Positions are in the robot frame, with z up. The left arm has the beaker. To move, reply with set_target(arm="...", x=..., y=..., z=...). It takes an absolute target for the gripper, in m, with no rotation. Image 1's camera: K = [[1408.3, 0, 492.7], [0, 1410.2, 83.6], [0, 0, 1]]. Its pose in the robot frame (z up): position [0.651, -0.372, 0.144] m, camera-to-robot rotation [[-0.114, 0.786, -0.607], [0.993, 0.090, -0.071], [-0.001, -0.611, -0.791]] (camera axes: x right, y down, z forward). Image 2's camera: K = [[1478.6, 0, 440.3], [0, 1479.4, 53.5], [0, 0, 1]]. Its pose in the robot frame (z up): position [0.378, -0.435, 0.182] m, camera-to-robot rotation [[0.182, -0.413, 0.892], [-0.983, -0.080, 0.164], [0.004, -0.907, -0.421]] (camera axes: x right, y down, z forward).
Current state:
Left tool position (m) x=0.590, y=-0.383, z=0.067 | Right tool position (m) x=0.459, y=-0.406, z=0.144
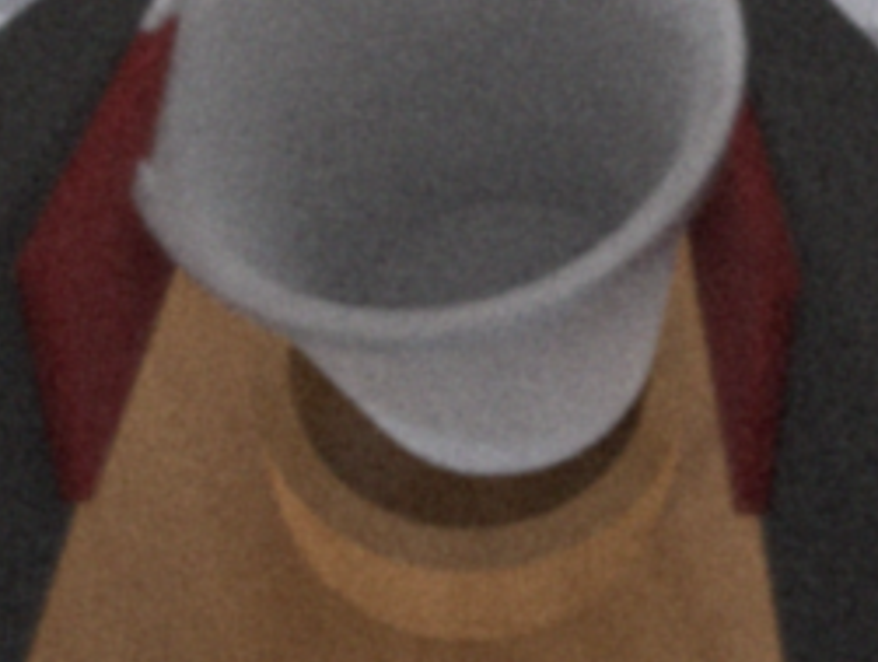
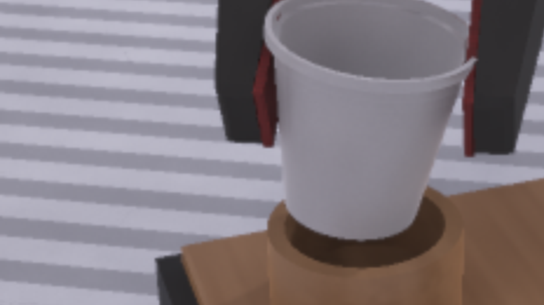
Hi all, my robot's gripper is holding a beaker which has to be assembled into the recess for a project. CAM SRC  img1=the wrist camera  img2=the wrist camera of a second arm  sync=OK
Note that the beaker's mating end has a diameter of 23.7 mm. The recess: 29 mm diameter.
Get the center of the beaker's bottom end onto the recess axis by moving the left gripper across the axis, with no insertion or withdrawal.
set_target(arm="left", x=0.590, y=-0.385, z=0.067)
